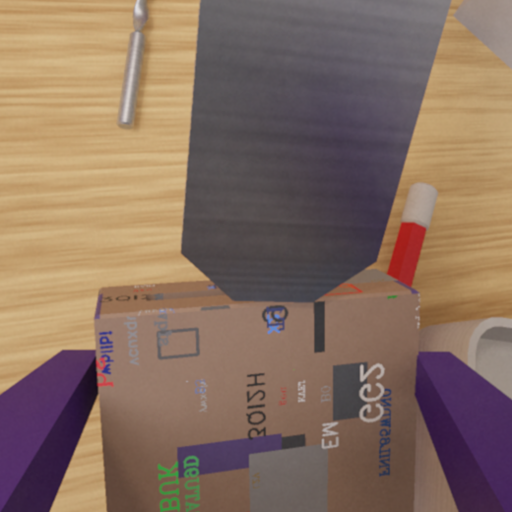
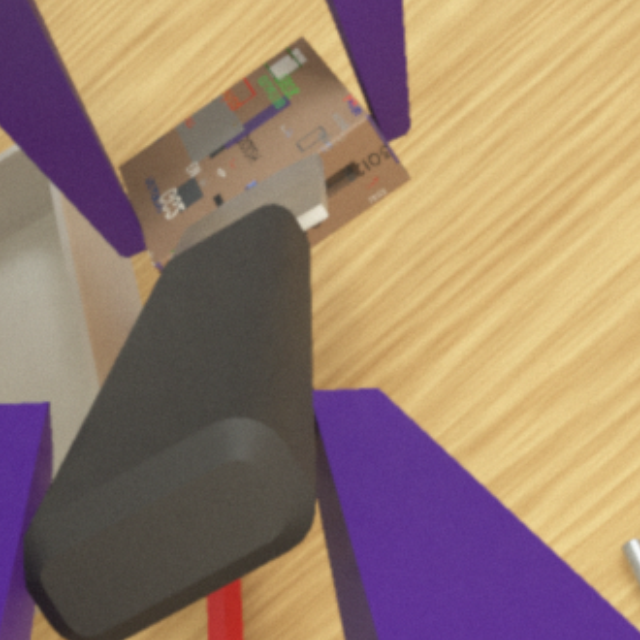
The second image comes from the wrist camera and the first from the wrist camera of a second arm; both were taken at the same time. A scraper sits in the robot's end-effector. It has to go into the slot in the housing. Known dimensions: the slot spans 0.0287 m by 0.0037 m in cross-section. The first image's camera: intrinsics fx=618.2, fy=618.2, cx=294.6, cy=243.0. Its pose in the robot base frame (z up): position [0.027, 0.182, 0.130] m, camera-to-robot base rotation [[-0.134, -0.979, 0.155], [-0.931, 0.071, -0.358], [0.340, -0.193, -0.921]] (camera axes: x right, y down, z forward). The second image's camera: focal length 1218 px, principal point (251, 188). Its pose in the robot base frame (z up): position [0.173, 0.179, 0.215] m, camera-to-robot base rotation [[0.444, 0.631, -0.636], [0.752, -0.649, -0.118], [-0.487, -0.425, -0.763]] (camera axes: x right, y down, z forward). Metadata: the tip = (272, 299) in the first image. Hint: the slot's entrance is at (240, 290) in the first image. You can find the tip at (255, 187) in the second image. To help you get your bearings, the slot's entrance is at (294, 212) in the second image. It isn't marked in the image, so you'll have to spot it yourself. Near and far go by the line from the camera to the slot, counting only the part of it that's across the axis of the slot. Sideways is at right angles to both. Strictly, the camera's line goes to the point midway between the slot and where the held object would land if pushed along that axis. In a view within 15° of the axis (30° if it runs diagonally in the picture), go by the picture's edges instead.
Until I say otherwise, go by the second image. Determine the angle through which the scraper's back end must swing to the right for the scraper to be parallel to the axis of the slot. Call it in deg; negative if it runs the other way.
6
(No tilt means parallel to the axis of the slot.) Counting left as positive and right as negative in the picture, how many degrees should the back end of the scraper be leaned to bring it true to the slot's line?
-6°
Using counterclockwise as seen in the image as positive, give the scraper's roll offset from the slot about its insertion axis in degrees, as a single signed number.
-4
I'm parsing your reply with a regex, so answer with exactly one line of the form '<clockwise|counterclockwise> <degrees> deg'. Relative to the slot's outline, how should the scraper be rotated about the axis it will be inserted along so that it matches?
counterclockwise 4 deg
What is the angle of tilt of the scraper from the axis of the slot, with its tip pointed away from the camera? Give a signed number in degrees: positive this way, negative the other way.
24
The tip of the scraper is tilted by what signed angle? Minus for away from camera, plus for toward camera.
-24°
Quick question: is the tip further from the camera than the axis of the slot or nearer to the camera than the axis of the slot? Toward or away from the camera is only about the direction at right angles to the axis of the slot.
Nearer
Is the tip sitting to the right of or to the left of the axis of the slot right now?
Left
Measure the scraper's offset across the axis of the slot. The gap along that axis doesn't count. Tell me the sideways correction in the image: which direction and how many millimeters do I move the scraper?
Right, 3.9 mm
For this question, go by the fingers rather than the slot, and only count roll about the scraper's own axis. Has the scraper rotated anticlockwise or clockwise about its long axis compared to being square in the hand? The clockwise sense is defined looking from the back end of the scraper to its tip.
Anticlockwise
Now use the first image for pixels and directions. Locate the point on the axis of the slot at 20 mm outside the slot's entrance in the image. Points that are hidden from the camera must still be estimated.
(237, 161)
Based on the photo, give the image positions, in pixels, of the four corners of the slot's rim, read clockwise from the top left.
(145, 294), (324, 281), (331, 287), (146, 300)
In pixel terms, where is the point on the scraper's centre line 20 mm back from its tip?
(295, 174)
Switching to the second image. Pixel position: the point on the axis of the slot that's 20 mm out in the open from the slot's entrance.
(327, 265)
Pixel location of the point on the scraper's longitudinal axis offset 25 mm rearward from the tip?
(249, 212)
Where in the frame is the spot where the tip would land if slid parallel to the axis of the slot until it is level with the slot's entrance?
(254, 185)
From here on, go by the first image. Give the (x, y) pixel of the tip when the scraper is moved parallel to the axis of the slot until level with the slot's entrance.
(272, 305)
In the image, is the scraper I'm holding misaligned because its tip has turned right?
No
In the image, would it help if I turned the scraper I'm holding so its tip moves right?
Yes
